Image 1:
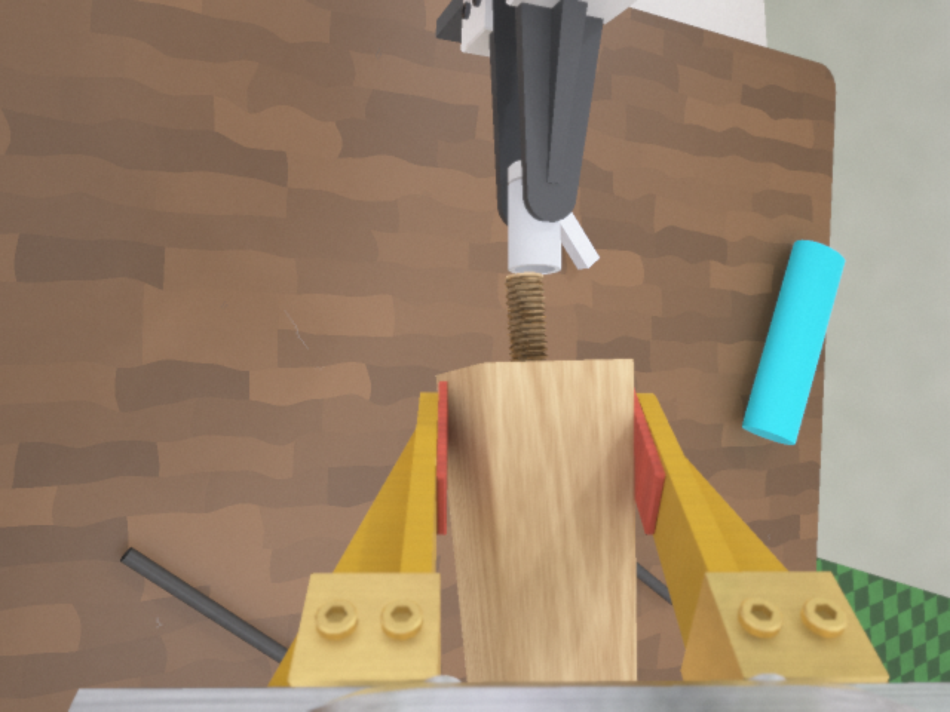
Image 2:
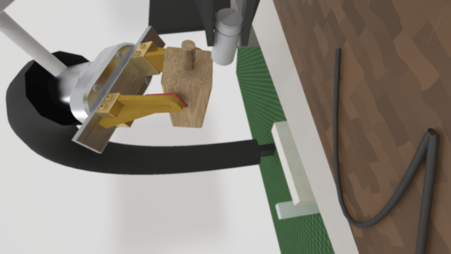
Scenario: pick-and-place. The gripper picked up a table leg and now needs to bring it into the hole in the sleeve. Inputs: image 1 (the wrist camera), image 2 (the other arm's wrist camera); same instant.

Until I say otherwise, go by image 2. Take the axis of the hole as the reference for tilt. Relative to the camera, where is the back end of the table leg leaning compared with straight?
Toward the camera
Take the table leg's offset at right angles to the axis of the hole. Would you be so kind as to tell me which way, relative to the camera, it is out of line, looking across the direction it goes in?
Away from the camera
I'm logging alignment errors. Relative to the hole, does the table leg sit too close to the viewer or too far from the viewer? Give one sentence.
It sits too far from the viewer.
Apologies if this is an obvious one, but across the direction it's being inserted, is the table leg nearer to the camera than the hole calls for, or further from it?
further
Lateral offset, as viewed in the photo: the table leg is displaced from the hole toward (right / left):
Left
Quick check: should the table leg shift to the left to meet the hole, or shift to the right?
It should shift to the right.
